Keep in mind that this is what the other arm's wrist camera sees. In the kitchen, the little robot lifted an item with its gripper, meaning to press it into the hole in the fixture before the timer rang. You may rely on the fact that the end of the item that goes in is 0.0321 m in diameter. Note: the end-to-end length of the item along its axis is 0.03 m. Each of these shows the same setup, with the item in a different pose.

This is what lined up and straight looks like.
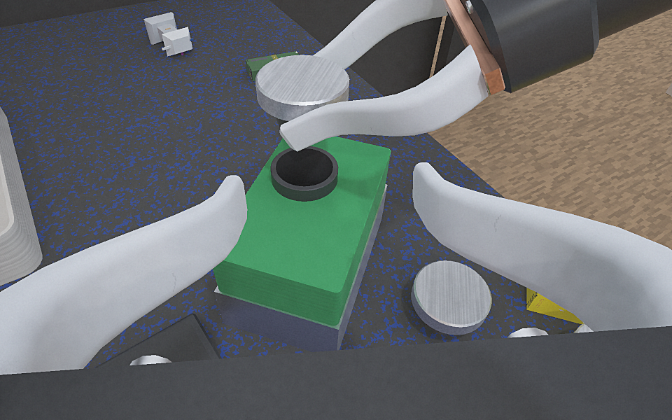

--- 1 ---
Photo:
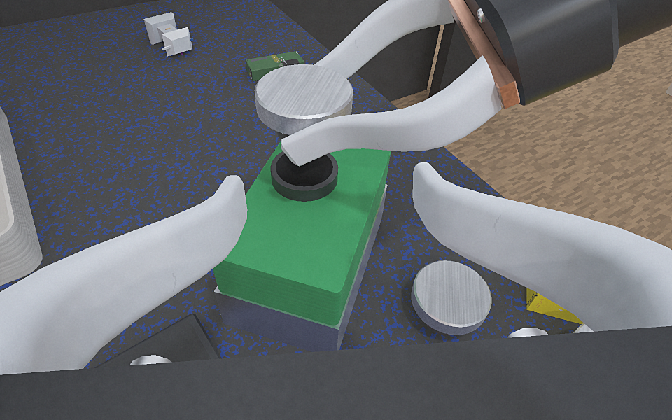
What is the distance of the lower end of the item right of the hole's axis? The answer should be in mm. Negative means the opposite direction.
1

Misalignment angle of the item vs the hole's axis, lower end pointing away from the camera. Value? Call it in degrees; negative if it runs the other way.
0.1

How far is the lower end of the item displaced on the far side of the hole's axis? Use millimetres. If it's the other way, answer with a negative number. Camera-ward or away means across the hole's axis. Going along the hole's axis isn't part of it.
-12

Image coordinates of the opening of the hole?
[304, 166]

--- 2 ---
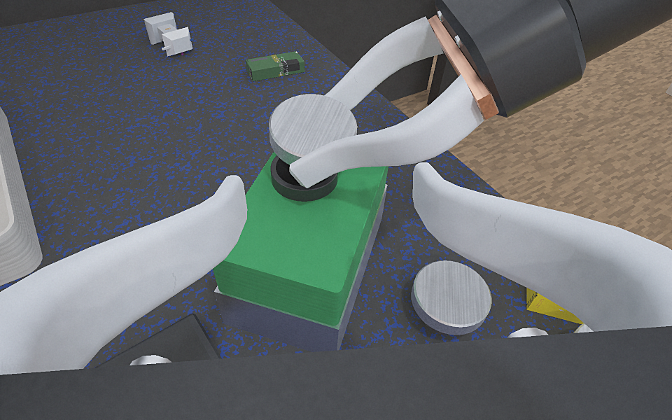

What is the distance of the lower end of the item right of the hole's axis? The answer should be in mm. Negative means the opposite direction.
4

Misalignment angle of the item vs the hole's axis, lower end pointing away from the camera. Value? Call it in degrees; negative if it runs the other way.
10.0

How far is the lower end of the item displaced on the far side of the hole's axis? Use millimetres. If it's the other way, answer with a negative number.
-1

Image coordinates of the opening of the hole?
[304, 166]

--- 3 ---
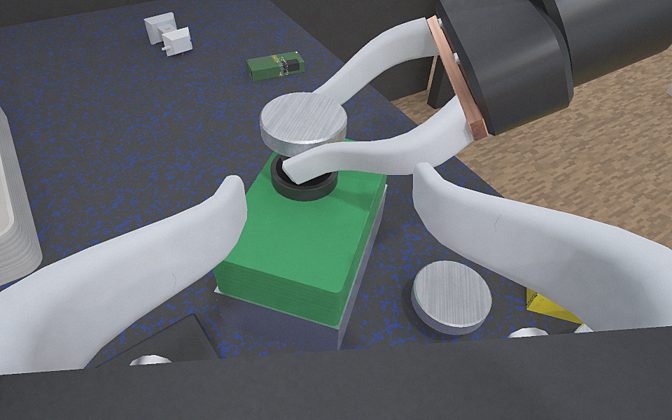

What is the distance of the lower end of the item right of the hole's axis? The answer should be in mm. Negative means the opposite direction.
0

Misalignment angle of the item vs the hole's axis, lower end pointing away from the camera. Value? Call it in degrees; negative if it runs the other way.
0.0

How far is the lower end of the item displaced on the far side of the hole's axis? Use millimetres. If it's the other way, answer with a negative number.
0

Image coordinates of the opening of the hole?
[304, 166]

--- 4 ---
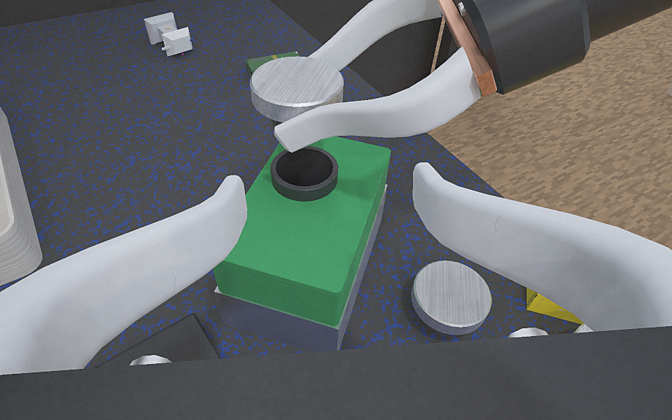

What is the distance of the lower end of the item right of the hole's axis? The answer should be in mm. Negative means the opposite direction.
-3

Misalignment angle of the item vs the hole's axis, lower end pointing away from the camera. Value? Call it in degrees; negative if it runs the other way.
0.0

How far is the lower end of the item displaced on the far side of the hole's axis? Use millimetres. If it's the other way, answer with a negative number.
0

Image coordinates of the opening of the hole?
[304, 166]

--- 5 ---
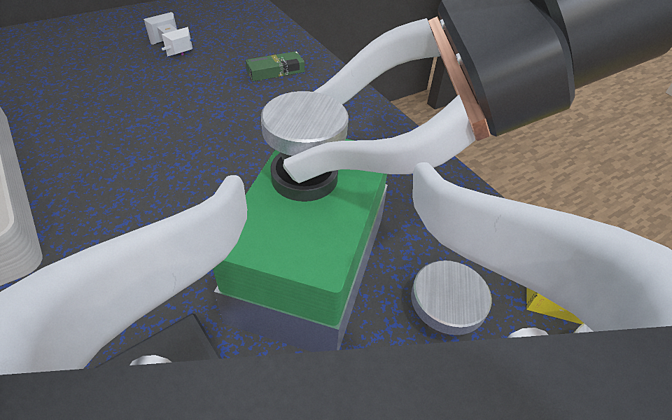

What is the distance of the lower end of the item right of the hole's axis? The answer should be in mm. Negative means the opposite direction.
0

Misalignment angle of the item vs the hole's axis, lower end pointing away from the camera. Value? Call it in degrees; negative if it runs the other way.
-0.3

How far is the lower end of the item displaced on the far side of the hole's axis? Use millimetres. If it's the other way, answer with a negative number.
0

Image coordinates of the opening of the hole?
[304, 166]
